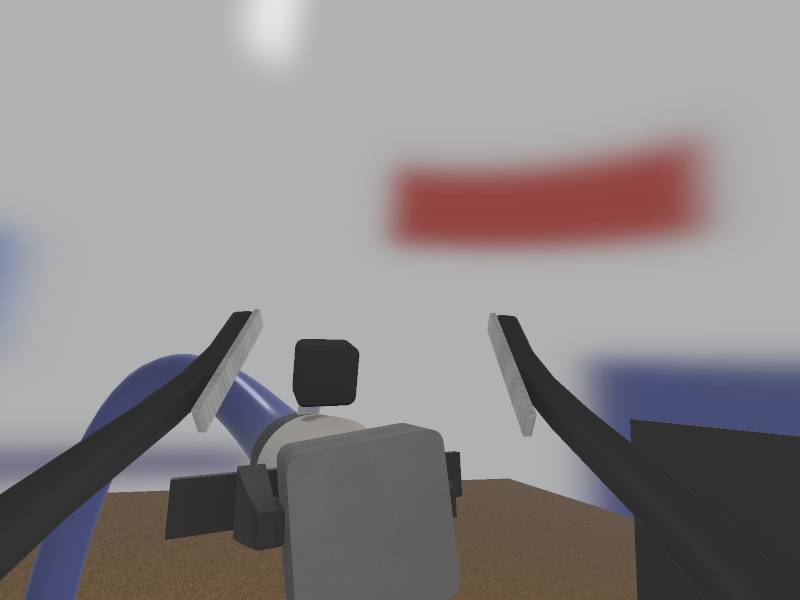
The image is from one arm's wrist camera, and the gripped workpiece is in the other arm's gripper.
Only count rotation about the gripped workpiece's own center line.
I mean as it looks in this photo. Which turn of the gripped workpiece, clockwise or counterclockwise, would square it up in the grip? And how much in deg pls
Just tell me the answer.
6 deg clockwise
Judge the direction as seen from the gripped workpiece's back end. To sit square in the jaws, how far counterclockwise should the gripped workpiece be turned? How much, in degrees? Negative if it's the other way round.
+6
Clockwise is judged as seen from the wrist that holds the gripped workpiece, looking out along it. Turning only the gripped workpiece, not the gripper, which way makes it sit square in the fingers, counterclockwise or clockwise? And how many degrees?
6 deg counterclockwise
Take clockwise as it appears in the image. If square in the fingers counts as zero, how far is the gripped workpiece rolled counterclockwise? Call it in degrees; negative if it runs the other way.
+6
